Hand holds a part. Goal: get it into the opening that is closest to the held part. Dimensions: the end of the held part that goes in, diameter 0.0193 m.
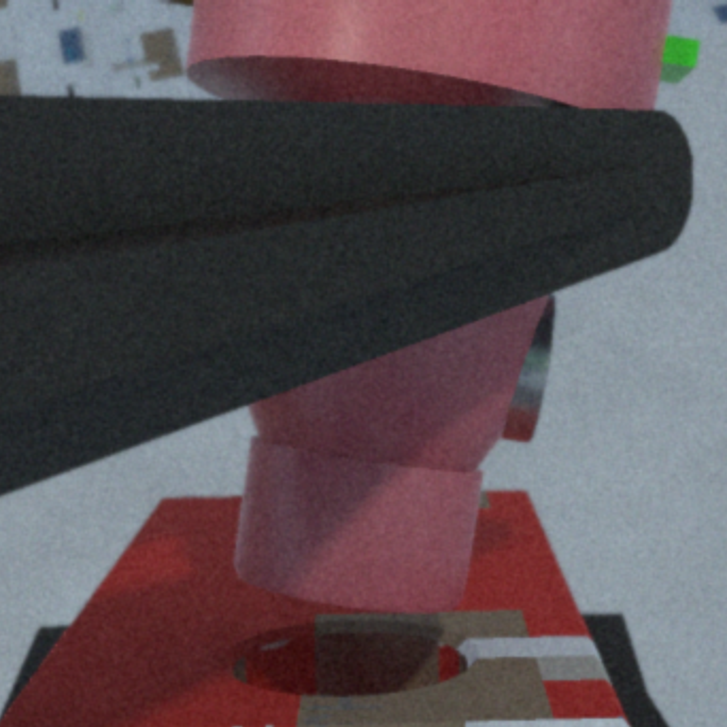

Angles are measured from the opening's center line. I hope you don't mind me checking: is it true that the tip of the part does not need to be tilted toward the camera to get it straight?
Yes

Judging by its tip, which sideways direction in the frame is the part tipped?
Left
